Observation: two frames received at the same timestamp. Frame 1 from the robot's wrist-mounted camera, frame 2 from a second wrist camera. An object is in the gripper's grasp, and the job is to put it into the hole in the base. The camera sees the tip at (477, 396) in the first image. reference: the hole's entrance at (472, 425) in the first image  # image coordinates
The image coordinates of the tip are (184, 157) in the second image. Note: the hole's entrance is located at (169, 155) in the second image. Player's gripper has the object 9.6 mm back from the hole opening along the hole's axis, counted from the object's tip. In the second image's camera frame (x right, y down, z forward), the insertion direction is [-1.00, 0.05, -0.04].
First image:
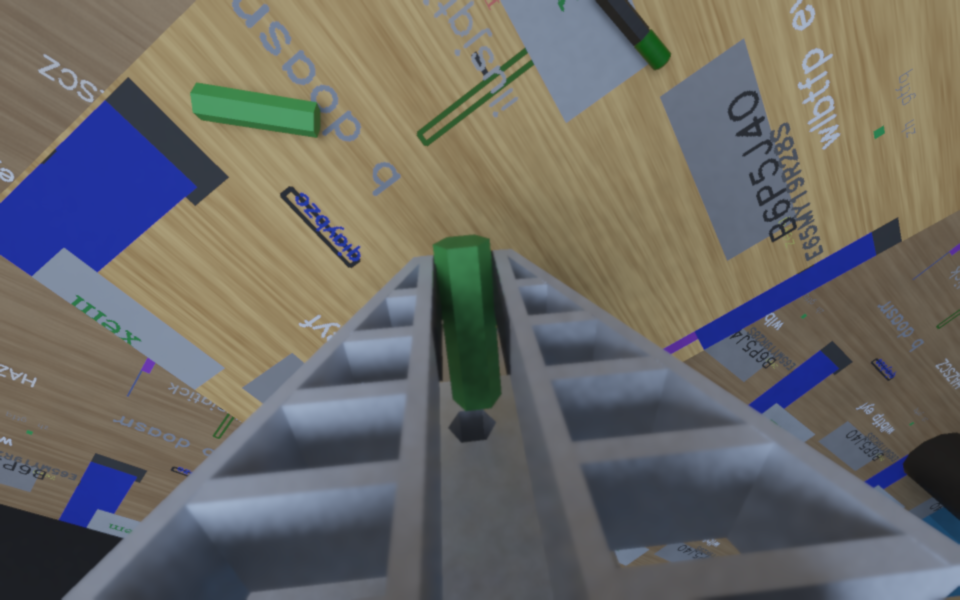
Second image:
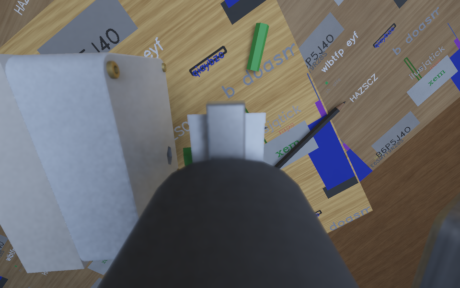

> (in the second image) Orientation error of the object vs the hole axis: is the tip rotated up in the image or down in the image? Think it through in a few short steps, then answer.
Tip at (184, 157)
10 mm back along its center line: (198, 155)
If it were straight, that would be at (198, 156)
The difference has a component of 0.9 px up in the image
At about 1.42 px/mm, that's 0.9 / 1.42 = 0.6 mm
Its rear end leans asin(0.6 / 10) = 3° that way, so its tip points down in the image
=> Down
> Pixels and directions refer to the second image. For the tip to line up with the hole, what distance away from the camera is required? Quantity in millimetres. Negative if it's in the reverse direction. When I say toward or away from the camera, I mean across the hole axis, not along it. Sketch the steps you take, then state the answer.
The second image: tip at (184, 157), hole at (169, 155)
The first image: tip at (477, 396), hole at (472, 425)
Let g be the gap along the axis, d the offset away from the second image's camera, and s the offset downward in the second image
s ≈ 1.6 mm
In the second image it looks 9.7 mm out along the axis: 0.97 g + 0.24 d = 9.7
In the first image it looks 7.4 mm out along the axis: 0.7 g + 0.66 d - 0.28 s = 7.4
Solving: g = 9.6 mm, d = 1.7 mm
=> -1.7
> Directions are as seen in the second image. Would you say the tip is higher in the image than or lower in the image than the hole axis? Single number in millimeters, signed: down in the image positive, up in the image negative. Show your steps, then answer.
Tip at (184, 157), hole at (169, 155)
Gap along the axis ≈ 9.6 mm
Pushed straight in, it lands at (170, 157)
Its miss has a component of 2.3 px down in the image
Scale that way ≈ 1.45 px/mm
Offset = 2.3 / 1.45 = 1.6 mm
=> 1.6
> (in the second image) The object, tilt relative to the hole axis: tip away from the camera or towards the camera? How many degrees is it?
Towards, 6°
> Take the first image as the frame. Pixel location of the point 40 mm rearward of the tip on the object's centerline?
(463, 260)
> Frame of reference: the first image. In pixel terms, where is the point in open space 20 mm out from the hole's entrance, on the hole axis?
(466, 370)
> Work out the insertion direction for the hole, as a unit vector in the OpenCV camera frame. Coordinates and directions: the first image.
[0.06, 0.87, 0.49]
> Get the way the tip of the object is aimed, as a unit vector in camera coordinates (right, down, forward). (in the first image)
[0.08, 0.92, 0.38]
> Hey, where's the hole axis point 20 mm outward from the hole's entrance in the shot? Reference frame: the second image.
(198, 154)
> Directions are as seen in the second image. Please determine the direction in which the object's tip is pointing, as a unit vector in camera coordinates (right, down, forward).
[-0.98, 0.10, -0.16]
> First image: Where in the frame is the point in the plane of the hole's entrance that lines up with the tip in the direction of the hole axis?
(479, 421)
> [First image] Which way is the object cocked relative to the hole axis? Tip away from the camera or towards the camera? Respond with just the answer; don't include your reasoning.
Towards
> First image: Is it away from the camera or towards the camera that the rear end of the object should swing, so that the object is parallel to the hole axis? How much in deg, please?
Towards, 7°
